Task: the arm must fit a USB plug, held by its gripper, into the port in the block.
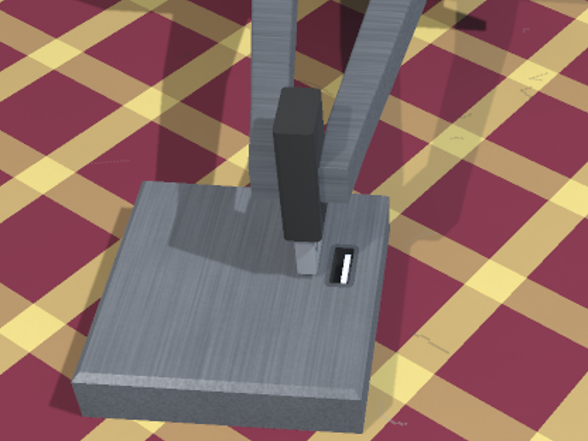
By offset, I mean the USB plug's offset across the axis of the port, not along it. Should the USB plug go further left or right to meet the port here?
right

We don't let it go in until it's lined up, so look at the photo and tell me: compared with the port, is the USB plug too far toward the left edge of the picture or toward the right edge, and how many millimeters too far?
Toward the left edge, 7.4 mm

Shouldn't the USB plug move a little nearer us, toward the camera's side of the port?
Yes

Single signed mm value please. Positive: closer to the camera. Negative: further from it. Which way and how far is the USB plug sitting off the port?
-1.8

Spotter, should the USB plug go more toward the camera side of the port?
Yes
